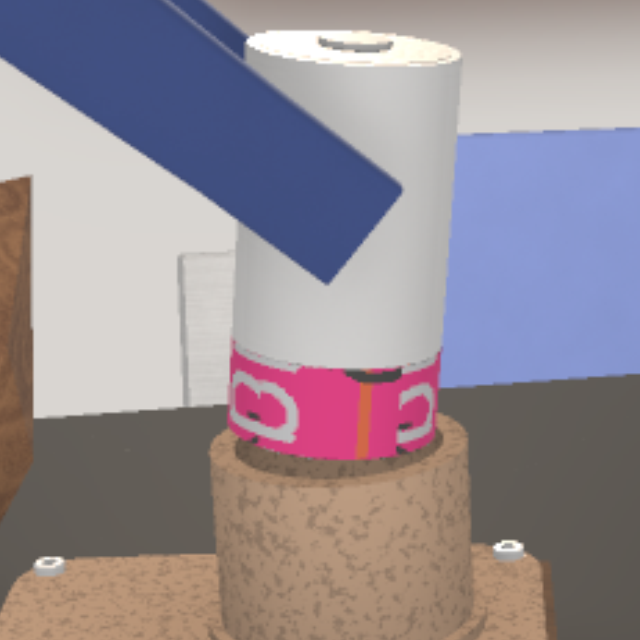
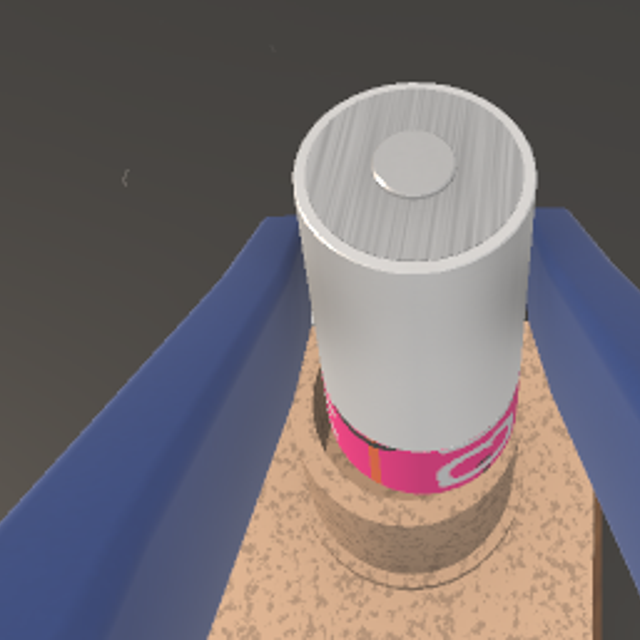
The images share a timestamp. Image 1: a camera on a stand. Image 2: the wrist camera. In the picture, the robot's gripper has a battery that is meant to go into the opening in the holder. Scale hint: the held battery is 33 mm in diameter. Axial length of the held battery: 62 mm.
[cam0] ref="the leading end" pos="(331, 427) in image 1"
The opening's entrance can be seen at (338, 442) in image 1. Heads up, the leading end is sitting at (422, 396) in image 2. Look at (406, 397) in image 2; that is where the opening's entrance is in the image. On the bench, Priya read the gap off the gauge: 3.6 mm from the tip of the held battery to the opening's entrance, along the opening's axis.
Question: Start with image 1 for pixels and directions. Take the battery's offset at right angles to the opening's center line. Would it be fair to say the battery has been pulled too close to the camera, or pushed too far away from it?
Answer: pulled
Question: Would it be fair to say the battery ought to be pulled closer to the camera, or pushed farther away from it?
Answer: pushed
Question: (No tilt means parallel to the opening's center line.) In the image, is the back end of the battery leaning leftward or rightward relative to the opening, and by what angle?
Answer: Rightward, 6°
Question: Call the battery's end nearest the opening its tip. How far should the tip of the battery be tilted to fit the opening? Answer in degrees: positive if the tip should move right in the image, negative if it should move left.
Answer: +6°
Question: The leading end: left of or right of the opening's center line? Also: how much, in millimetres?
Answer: left, 1.0 mm
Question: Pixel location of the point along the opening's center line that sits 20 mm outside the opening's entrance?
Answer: (332, 322)
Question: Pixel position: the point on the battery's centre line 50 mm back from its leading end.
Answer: (350, 117)
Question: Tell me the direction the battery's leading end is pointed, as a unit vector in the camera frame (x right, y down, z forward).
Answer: [-0.07, 0.96, 0.26]
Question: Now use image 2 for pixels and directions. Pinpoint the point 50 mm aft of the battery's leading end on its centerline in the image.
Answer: (415, 217)
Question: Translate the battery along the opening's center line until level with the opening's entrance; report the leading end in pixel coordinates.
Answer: (422, 404)
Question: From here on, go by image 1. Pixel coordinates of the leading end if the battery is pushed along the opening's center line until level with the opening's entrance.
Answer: (332, 448)
